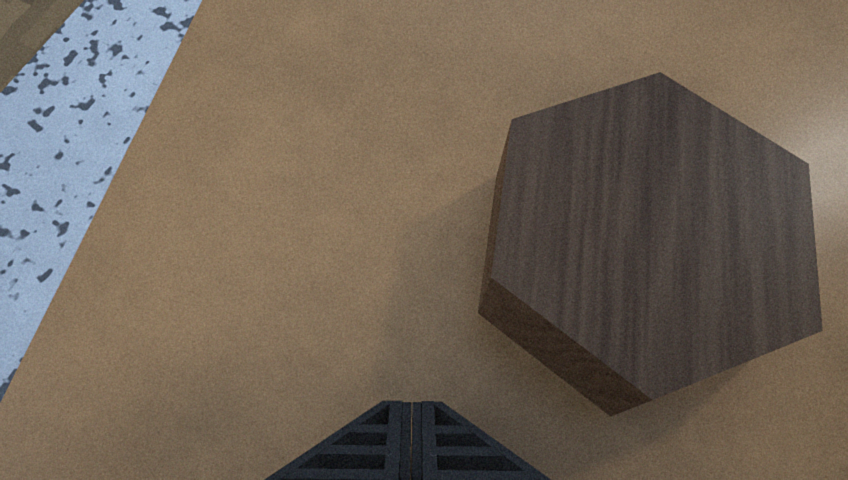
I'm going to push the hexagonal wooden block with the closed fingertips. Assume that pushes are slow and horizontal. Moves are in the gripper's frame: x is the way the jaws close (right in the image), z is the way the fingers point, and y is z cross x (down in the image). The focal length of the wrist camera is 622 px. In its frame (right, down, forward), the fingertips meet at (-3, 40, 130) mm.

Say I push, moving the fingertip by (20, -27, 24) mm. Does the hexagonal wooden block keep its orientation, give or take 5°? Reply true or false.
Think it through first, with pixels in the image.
The push goes from (411, 432) to (501, 272).
In the image, it goes mostly up.
The center of mass is at (635, 241). Projected to the push's height, it's at (625, 253).
The push's line passes left of the center of mass.
Pushing up, left of the center of mass, turns it clockwise.
Answer: false
